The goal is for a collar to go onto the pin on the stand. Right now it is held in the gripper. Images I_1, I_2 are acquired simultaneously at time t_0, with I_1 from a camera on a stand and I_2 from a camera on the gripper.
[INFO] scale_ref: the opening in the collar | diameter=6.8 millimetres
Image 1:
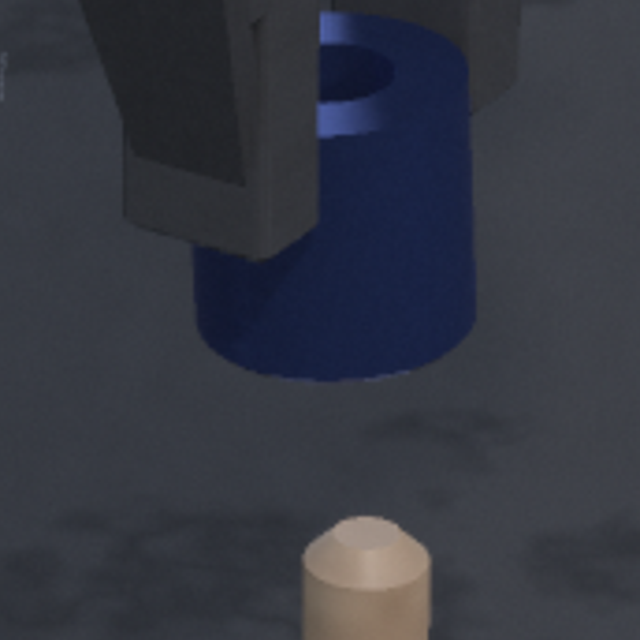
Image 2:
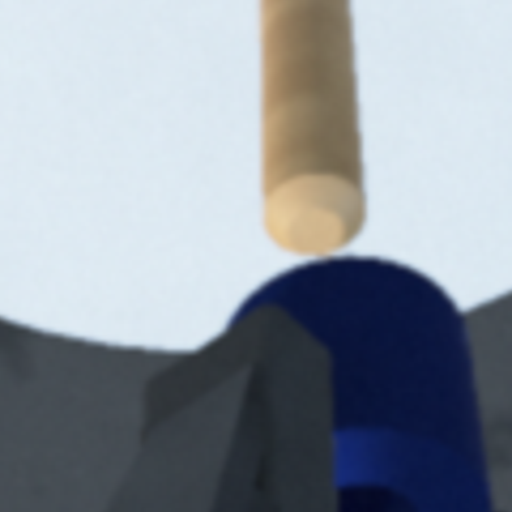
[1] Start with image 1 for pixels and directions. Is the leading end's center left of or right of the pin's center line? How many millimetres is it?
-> left, 1.6 mm
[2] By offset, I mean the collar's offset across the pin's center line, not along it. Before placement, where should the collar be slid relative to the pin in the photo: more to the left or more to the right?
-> It should be slid more to the right.
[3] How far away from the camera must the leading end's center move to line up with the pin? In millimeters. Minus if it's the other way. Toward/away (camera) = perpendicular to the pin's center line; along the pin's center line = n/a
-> -0.7
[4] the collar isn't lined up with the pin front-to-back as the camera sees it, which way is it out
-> back, away from the camera
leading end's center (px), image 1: (335, 320)
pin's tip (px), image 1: (366, 533)
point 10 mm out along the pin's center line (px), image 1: (368, 353)
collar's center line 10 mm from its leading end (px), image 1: (328, 136)
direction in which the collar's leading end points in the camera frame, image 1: [0.08, 0.92, 0.39]
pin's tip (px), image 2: (315, 232)
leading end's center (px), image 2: (343, 353)
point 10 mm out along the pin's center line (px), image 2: (320, 353)
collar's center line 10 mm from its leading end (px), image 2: (353, 486)
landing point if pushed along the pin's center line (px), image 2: (336, 214)
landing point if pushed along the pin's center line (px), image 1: (334, 525)
